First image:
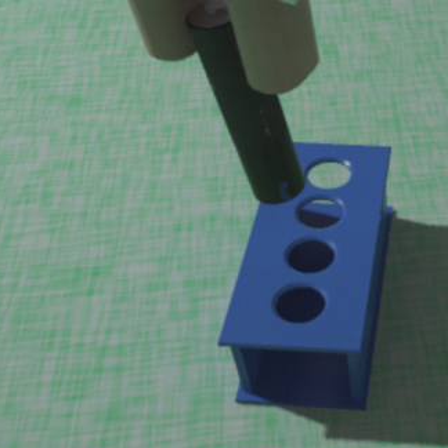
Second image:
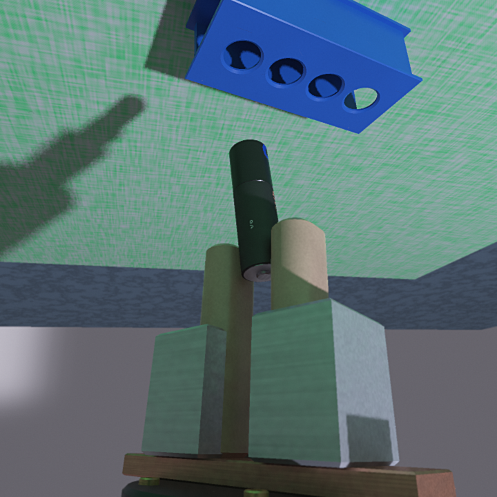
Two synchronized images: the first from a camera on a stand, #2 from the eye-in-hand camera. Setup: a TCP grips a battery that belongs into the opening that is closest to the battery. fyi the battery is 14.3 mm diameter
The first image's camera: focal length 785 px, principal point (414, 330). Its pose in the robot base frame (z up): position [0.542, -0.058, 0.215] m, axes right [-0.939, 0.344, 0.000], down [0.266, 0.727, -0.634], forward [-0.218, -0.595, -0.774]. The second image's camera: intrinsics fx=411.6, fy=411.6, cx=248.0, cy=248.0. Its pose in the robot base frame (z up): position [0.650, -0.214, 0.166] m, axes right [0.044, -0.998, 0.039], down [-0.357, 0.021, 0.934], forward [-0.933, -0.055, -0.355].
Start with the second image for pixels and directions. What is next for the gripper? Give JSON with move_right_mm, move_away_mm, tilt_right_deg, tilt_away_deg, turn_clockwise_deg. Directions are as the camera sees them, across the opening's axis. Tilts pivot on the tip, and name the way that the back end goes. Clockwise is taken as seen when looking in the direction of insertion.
{"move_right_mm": -0.6, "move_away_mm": 0.1, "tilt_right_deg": -4, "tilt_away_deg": 8, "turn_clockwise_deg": 0}
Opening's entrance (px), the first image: (300, 302)
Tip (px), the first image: (279, 187)
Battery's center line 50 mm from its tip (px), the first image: (216, 11)
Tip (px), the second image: (247, 152)
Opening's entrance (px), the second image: (242, 57)
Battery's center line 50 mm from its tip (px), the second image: (264, 273)
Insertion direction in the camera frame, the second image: [-0.04, -0.93, 0.36]
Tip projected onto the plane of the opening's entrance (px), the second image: (243, 57)
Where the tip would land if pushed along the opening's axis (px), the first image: (299, 301)
